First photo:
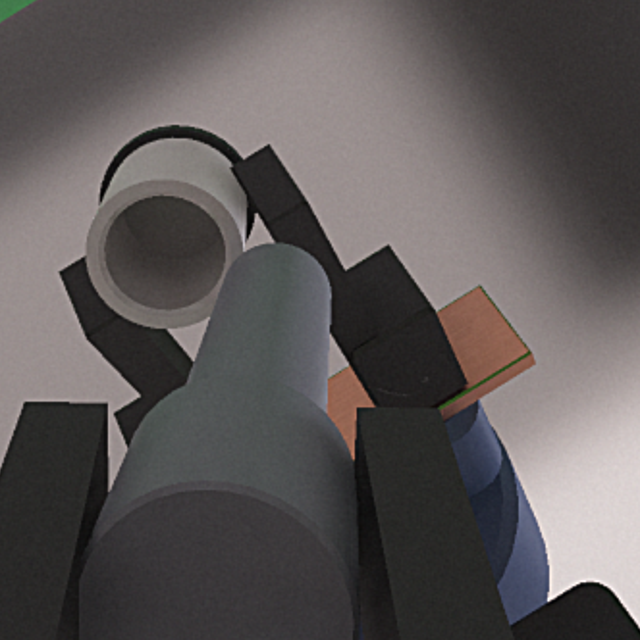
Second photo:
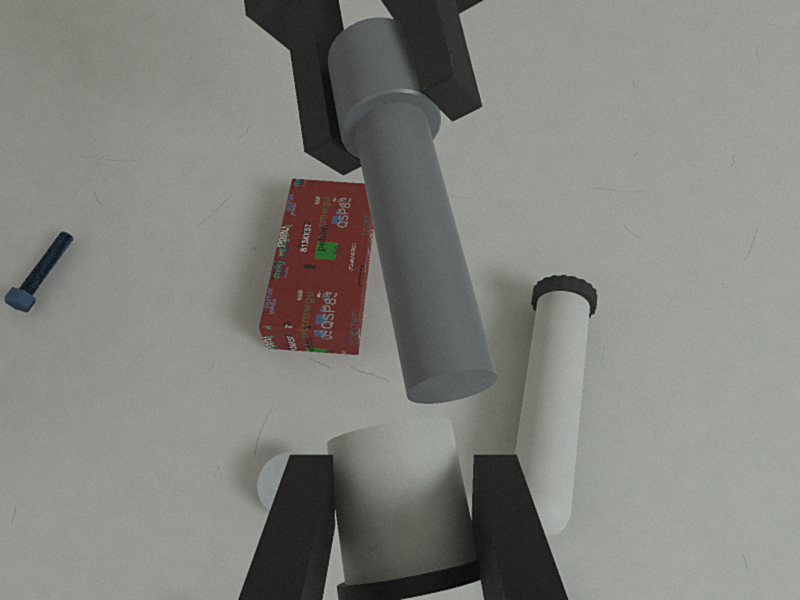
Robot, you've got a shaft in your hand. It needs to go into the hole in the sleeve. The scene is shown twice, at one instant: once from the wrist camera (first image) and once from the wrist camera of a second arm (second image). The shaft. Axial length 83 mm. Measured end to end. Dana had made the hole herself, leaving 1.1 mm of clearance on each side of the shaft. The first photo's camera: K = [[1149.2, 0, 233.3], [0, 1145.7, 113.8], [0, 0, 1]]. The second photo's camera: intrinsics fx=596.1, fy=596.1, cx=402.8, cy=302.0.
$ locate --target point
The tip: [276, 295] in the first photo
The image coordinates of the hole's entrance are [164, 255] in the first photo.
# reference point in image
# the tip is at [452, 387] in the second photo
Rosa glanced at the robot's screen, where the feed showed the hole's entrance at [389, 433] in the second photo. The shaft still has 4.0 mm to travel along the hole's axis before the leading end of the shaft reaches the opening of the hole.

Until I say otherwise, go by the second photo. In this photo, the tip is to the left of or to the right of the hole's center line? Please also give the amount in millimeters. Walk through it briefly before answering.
Tip at [452, 387], hole at [389, 433]
Gap along the axis ≈ 4.0 mm
Pushed straight in, it lands at [456, 410]
Its miss has a component of 70.7 px right
Scale that way ≈ 5.54 px/mm
Offset = 70.7 / 5.54 = 12.8 mm
=> 12.8 mm right
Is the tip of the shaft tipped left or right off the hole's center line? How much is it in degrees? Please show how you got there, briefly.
Tip at [452, 387]
50 mm back along its center line: [399, 164]
If it were straight, that would be at [401, 148]
The difference has a component of 3.6 px left
At about 4.83 px/mm, that's 3.6 / 4.83 = 0.7 mm
Its back end leans asin(0.7 / 50) = 1° that way, so its tip points right
=> 1 deg right
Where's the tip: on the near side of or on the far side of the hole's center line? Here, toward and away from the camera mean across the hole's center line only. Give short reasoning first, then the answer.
The second photo: tip at [452, 387], hole at [389, 433]
The first photo: tip at [276, 295], hole at [164, 255]
Let g be the gap along the axis, d the offset away from the second photo's camera, and s the offset to the right in the second photo
s ≈ 12.8 mm
In the second photo it looks 5.7 mm out along the axis: 0.99 g - 0.14 d + 0.01 s = 5.7
In the first photo it looks 17.4 mm across the axis (right is positive): -0.66 d + 0.75 s = 17.4
Solving: g = 4.0 mm, d = -11.8 mm
=> near side
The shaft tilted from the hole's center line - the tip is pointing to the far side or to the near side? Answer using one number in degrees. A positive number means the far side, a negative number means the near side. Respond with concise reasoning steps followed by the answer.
Tip at [452, 387]
50 mm back along its center line: [399, 164]
If it were straight, that would be at [401, 148]
The difference has a component of 15.0 px to the far side
At about 2.77 px/mm, that's 15.0 / 2.77 = 5.4 mm
Its back end leans asin(5.4 / 50) = 6° that way, so its tip points to the near side
=> -6
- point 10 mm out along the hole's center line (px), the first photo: [158, 280]
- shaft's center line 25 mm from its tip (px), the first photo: [264, 355]
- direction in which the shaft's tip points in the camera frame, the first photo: [0.09, -0.14, 0.98]
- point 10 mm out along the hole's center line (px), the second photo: [380, 382]
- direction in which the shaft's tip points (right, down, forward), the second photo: [0.18, 0.88, -0.44]
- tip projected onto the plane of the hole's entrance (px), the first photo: [276, 285]
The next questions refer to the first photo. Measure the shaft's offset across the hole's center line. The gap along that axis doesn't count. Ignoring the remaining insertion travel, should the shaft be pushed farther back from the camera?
No.
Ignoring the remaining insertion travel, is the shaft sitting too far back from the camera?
Yes.
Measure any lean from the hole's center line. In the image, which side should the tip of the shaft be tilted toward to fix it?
Left
